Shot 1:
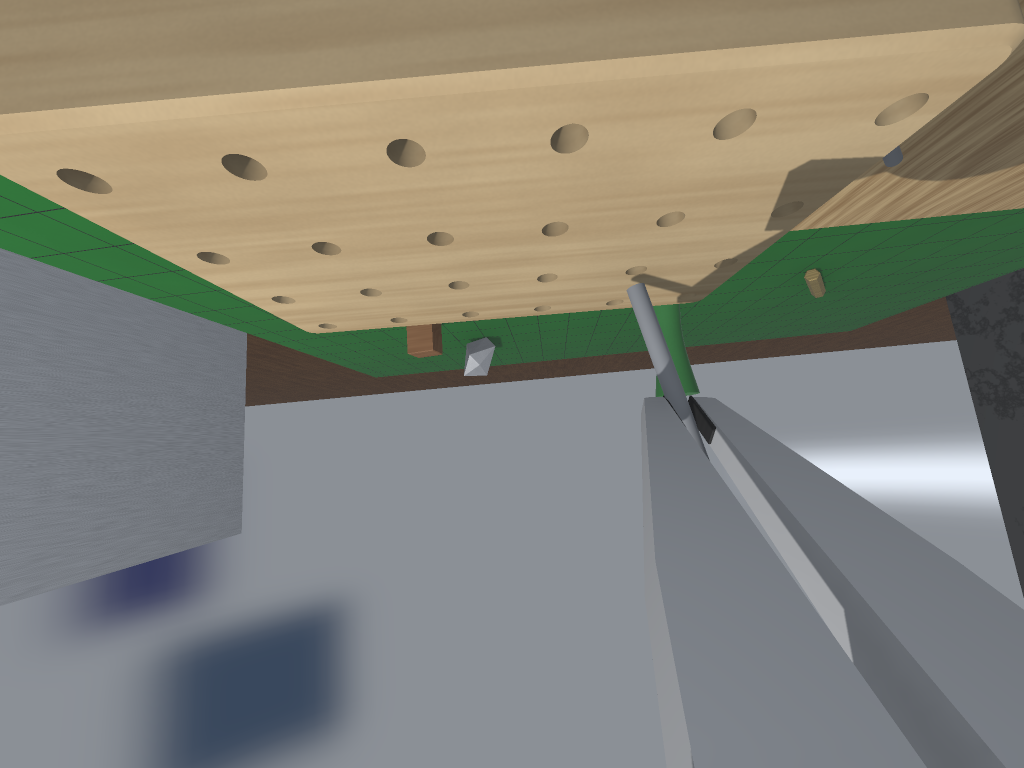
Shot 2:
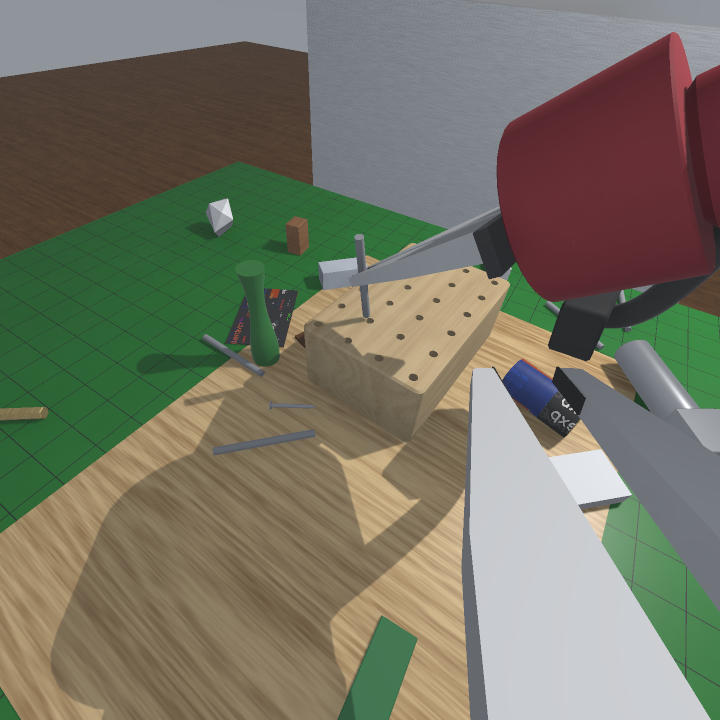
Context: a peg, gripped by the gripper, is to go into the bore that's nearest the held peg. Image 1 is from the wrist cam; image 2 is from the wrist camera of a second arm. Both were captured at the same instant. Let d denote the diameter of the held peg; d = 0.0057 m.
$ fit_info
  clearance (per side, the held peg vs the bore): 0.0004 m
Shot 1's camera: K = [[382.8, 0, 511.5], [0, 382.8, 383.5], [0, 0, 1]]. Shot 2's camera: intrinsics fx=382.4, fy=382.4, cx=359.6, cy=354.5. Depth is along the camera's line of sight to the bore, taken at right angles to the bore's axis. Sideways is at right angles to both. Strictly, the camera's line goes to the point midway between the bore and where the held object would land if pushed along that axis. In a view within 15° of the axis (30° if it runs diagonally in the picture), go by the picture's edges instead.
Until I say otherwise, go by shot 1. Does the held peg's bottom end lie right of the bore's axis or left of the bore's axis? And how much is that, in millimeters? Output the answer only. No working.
left, 1 mm

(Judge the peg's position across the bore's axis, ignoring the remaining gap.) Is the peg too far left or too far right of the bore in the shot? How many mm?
Left, 1 mm

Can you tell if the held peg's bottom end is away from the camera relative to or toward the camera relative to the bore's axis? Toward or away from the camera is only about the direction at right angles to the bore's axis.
away
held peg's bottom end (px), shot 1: [635, 287]
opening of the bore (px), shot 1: [636, 270]
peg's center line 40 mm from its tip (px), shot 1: [679, 407]
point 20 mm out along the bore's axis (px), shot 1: [644, 332]
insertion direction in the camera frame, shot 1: [-0.08, -0.99, 0.15]
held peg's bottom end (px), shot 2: [366, 315]
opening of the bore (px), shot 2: [369, 320]
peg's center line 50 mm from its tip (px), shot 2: [361, 266]
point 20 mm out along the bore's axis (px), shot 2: [371, 300]
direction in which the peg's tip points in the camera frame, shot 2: [0.07, 0.55, 0.83]
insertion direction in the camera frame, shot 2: [-0.05, 0.69, 0.72]
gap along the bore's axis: 4 mm
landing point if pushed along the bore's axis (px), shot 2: [366, 319]
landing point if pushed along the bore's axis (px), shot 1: [633, 275]

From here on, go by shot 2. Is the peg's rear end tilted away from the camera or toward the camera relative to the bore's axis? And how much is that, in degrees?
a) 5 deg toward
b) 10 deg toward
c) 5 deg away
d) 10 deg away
b

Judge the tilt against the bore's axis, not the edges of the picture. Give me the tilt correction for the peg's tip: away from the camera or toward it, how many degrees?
Toward the camera, 10°
